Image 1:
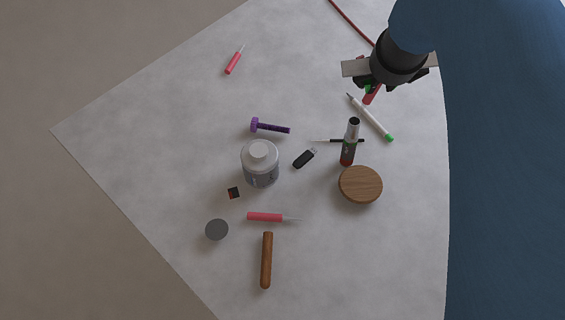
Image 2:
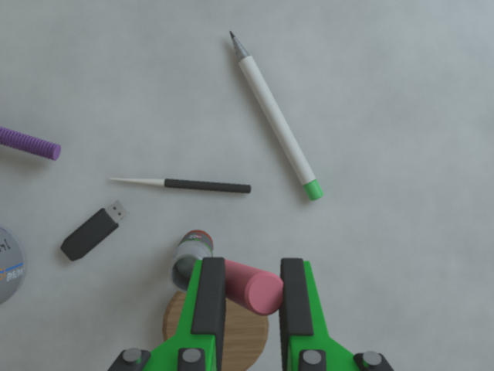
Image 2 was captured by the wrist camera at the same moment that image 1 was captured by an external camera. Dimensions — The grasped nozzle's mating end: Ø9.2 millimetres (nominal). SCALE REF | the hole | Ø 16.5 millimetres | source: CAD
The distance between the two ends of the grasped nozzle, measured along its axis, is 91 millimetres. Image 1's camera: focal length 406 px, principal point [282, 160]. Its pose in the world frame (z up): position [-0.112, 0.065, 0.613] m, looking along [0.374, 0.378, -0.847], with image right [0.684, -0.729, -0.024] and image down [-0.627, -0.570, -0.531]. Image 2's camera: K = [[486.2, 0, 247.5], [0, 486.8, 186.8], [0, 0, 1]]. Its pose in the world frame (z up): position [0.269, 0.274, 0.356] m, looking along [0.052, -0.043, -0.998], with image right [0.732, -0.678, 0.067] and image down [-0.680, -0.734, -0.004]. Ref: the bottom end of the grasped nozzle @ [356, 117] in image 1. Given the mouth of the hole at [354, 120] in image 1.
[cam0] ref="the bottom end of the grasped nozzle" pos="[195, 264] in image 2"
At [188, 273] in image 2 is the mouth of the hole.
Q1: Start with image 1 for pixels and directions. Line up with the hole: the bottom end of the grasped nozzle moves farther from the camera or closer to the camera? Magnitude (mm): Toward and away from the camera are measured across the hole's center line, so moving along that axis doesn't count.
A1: closer, 5.5 mm
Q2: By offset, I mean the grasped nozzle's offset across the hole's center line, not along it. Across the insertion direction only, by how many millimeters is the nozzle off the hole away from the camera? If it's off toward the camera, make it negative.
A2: +5.5 mm
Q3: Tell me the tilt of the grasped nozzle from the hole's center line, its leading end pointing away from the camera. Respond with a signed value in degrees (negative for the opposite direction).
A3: -8
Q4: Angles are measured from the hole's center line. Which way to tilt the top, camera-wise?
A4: Toward the camera.
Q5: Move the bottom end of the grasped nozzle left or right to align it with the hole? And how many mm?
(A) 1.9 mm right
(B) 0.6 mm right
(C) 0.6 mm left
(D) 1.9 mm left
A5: D
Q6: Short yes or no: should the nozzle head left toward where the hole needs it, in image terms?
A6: Yes
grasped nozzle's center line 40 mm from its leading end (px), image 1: [367, 99]
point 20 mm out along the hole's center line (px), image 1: [356, 112]
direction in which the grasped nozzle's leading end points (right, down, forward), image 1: [-0.25, 0.57, 0.78]
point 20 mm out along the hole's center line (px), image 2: [185, 281]
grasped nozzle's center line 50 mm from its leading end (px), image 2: [226, 277]
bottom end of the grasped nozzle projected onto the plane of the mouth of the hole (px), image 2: [195, 264]
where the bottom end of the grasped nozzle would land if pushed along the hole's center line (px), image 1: [356, 118]
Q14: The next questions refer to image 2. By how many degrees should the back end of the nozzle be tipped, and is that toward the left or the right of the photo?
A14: 16°, toward the left.
